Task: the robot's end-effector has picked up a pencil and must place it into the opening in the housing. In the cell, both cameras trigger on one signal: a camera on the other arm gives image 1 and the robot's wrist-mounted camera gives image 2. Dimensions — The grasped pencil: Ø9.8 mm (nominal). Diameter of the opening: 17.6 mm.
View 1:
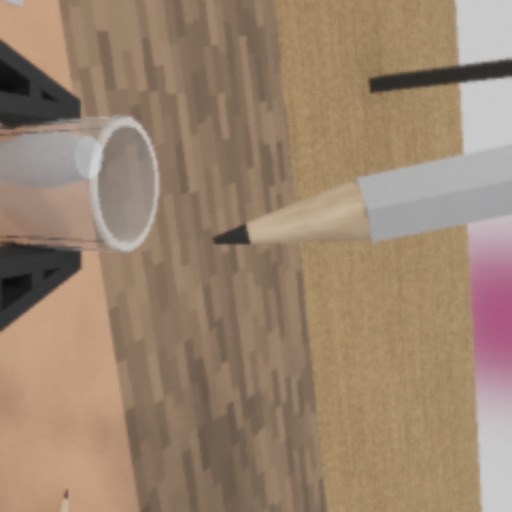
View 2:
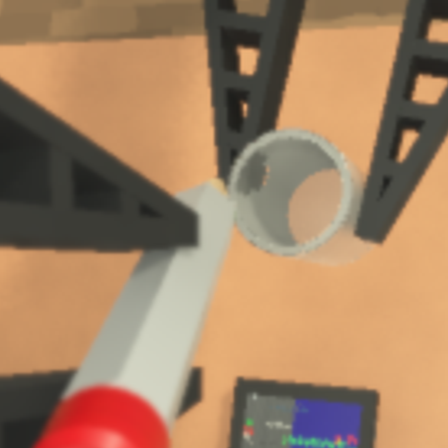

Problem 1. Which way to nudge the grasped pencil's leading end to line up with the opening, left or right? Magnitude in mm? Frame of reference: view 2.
right, 8 mm
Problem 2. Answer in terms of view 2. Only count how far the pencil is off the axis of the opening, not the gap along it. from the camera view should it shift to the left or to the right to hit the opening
to the right
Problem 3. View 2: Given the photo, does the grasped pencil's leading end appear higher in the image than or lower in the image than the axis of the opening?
higher
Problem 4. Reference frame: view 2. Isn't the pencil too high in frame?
Yes
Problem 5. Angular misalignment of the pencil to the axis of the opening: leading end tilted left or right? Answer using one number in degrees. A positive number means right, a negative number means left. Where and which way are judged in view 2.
-8
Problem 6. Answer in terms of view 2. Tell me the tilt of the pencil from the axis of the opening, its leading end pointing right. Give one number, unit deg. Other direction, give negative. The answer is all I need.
-8
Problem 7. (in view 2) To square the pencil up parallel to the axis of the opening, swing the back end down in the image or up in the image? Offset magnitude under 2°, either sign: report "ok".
up
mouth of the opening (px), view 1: [128, 184]
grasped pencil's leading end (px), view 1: [213, 240]
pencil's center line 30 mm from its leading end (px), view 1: [446, 192]
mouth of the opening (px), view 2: [287, 192]
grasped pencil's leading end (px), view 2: [218, 179]
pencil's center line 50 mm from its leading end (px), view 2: [168, 299]
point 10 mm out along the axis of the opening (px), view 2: [274, 185]
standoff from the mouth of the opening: 13 mm
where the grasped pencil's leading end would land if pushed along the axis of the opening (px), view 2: [239, 188]
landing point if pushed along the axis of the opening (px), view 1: [131, 237]
